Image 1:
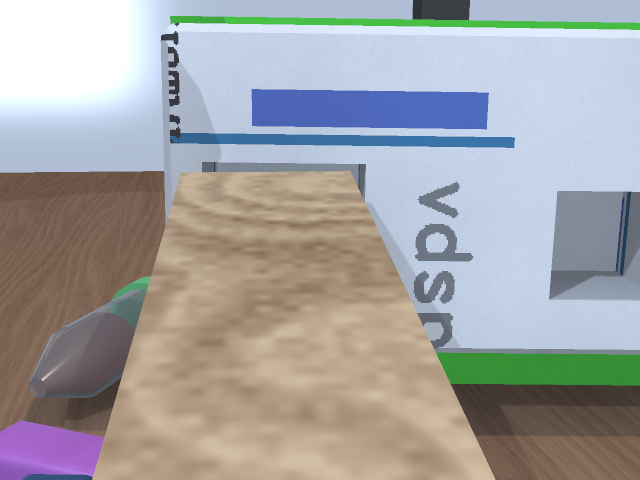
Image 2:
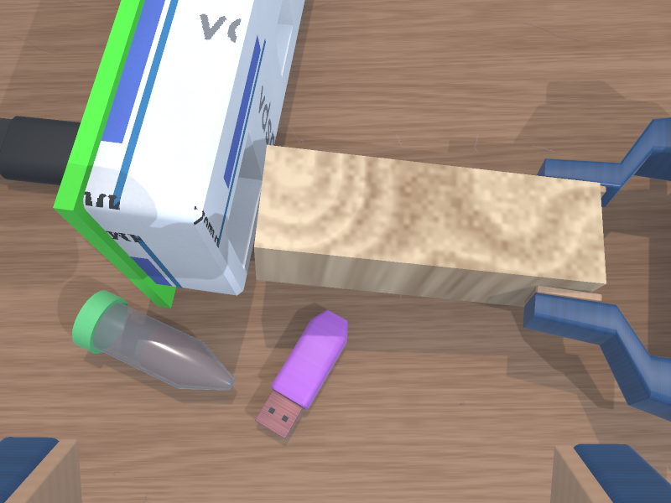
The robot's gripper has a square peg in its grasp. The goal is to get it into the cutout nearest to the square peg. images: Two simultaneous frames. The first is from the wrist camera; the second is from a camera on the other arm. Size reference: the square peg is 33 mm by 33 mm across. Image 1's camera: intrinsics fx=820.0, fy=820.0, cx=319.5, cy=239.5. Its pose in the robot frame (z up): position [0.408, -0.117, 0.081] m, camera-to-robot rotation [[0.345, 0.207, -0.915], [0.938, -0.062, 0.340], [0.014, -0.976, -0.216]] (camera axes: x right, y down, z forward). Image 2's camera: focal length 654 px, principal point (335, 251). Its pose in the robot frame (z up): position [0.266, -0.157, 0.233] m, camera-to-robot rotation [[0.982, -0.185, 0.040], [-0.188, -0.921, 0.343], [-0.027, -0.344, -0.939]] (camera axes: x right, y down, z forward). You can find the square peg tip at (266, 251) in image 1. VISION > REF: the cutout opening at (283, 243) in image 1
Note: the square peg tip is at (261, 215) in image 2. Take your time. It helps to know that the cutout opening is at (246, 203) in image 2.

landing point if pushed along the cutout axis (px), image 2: (244, 213)
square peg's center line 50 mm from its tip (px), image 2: (416, 232)
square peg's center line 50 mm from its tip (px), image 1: (275, 370)
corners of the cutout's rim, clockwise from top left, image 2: (248, 131), (263, 180), (244, 269), (225, 232)
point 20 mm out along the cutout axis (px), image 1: (280, 266)
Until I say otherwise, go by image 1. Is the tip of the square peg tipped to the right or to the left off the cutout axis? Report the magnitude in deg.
left, 4 degrees
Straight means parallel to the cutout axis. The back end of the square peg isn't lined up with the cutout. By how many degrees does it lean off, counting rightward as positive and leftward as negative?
+4°
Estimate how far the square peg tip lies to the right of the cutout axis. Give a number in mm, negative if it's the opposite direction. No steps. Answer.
-3
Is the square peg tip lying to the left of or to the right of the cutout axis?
left
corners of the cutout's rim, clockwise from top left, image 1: (201, 162), (365, 164), (361, 320), (204, 318)
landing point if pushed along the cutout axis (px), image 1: (268, 245)
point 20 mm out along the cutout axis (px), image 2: (307, 211)
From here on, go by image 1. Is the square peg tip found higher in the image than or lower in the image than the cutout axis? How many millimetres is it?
0 mm
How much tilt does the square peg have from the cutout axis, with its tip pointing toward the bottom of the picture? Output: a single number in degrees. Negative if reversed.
-7
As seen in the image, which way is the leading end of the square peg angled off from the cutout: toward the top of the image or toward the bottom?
top
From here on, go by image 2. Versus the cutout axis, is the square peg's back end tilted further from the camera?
yes
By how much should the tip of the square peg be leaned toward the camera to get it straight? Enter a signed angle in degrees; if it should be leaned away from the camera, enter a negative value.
-8°
